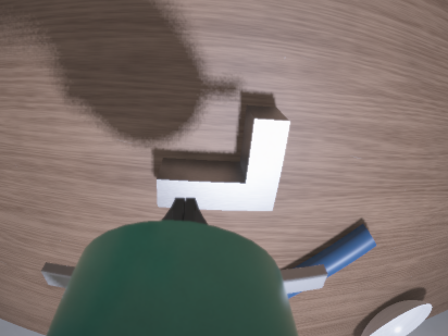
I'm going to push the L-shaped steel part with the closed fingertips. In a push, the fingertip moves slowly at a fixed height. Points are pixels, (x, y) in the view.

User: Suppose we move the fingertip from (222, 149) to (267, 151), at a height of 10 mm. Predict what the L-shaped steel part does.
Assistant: It slides, and turns clockwise by about 15° (seen from above).
